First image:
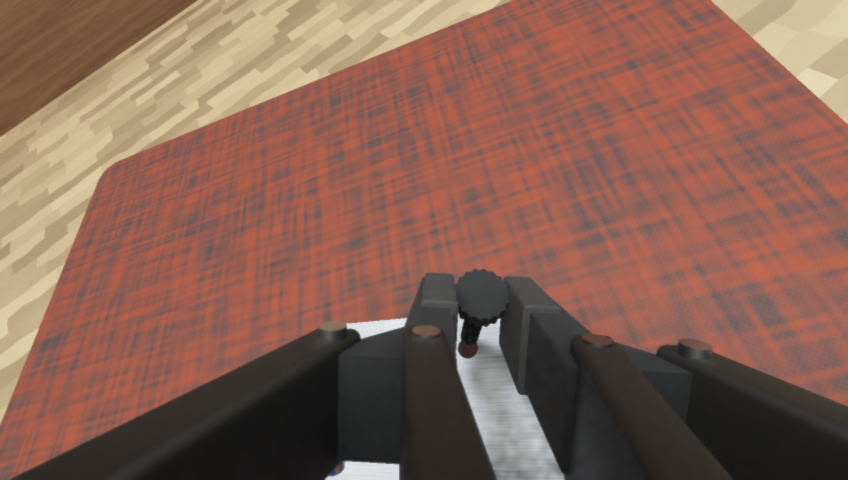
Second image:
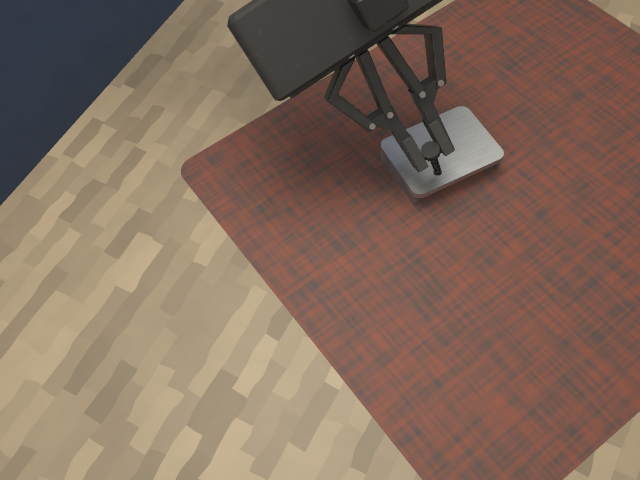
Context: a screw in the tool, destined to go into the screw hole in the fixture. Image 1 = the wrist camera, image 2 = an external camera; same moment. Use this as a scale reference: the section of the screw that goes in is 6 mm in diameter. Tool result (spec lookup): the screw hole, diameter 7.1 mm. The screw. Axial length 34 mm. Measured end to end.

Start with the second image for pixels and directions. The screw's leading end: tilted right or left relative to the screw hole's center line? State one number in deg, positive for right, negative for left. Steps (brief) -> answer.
Leading end at (437, 169)
30 mm back along its center line: (431, 152)
If it were straight, that would be at (441, 145)
The difference has a component of 8.9 px left
At about 1.35 px/mm, that's 8.9 / 1.35 = 6.6 mm
Its rear end leans asin(6.6 / 30) = 13° that way, so its leading end points right
Answer: 13
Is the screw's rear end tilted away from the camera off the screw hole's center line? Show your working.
Leading end at (437, 169)
30 mm back along its center line: (431, 152)
If it were straight, that would be at (441, 145)
The difference has a component of 6.8 px towards the camera
At about 1.05 px/mm, that's 6.8 / 1.05 = 6.5 mm
Its rear end leans asin(6.5 / 30) = 13° that way, so its leading end points away from the camera
Answer: no
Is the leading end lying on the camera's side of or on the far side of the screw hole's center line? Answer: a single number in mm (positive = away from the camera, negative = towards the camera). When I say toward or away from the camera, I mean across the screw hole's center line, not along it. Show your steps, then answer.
The second image: leading end at (437, 169), screw hole at (437, 172)
The first image: leading end at (469, 336), screw hole at (467, 348)
Let g be the gap along the axis, d the offset away from the second image's camera, and s the offset to the right in the second image
s ≈ -0.6 mm
In the second image it looks 2.1 mm out along the axis: 0.6 g + 0.8 d = 2.1
In the first image it looks 2.7 mm across the axis (right is positive): -0.97 d - 0.25 s = 2.7
Solving: g = 7.0 mm, d = -2.6 mm
Answer: -2.6
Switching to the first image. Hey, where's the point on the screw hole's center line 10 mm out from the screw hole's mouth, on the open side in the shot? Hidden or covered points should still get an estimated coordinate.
(461, 339)
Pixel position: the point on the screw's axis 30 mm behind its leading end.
(479, 300)
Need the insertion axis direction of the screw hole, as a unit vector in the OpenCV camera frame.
[0.31, 0.49, 0.82]
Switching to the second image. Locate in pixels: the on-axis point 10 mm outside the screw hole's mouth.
(438, 164)
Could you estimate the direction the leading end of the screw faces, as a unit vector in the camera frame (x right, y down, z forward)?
[0.33, 0.32, 0.89]
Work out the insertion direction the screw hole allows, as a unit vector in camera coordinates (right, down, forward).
[0.07, 0.50, 0.86]
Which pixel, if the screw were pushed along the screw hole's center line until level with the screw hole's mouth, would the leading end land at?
(436, 174)
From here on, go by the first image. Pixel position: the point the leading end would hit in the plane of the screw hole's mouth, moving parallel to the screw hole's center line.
(473, 342)
